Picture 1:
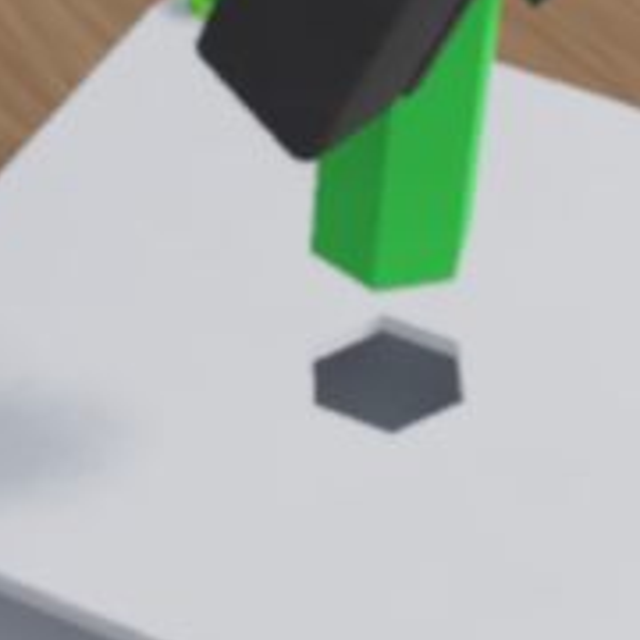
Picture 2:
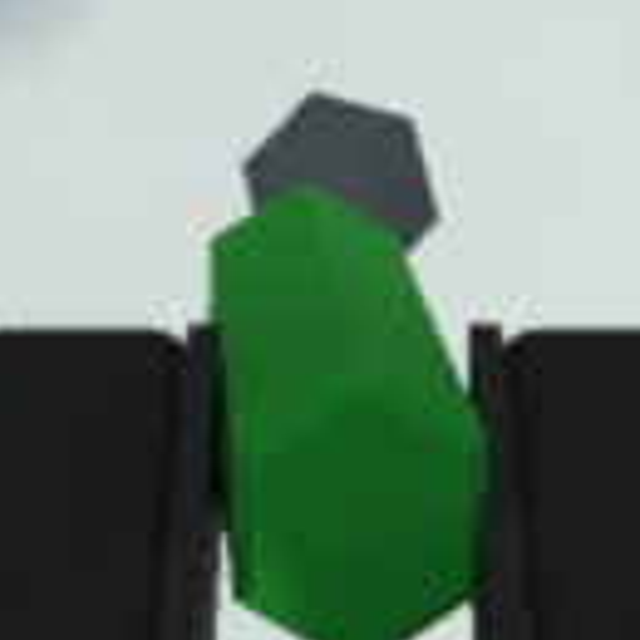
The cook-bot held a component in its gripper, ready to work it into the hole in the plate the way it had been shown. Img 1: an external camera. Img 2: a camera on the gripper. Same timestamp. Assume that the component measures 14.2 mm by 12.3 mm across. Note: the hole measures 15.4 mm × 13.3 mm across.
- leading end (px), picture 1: [389, 249]
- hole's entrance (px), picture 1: [387, 373]
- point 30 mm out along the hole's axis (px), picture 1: [397, 105]
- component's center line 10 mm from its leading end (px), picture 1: [399, 150]
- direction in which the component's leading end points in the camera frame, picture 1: [-0.05, 0.69, 0.72]
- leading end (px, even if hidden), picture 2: [301, 289]
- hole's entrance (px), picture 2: [339, 194]
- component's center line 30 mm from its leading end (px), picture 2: [343, 452]
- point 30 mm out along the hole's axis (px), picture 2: [340, 317]
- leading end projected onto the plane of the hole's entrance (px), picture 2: [305, 221]
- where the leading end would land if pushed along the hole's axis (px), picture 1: [383, 398]
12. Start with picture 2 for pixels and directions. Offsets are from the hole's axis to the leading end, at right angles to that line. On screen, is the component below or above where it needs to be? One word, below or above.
below
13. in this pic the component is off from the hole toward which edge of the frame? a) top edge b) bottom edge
b
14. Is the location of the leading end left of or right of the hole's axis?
left
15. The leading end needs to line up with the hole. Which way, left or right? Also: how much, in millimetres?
right, 2.5 mm
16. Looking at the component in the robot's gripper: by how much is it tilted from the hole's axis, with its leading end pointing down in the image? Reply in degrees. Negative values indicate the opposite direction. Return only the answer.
0
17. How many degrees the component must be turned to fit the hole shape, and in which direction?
15° counterclockwise
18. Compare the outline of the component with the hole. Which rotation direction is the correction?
Counterclockwise
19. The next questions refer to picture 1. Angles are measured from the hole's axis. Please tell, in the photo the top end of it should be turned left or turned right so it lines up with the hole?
left
